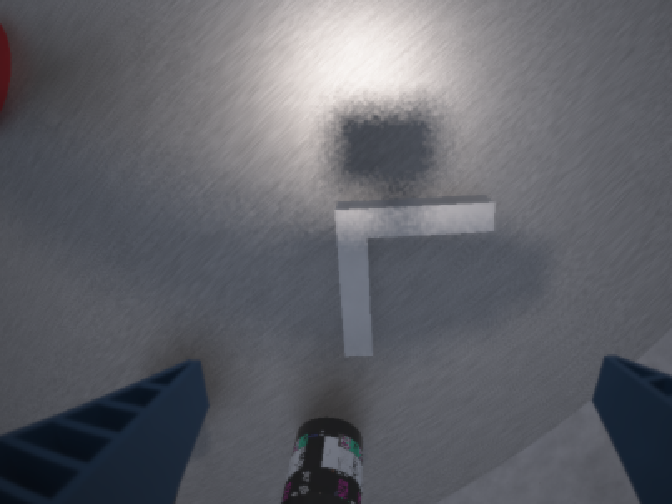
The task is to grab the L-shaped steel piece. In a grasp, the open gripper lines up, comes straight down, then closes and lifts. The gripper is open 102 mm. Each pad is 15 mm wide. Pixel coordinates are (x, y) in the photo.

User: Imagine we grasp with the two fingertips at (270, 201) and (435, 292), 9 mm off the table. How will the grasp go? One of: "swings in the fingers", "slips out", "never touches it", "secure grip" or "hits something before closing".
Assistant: secure grip
